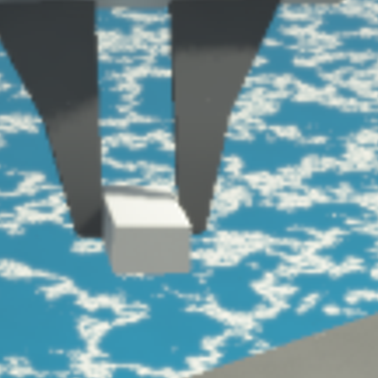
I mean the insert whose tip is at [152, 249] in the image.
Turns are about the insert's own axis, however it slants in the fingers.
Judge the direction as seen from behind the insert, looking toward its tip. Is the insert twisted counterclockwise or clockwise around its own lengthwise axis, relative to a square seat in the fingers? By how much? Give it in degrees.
Counterclockwise, 1°
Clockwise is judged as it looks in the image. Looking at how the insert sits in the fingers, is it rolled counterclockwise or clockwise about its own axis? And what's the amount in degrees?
Clockwise, 1°
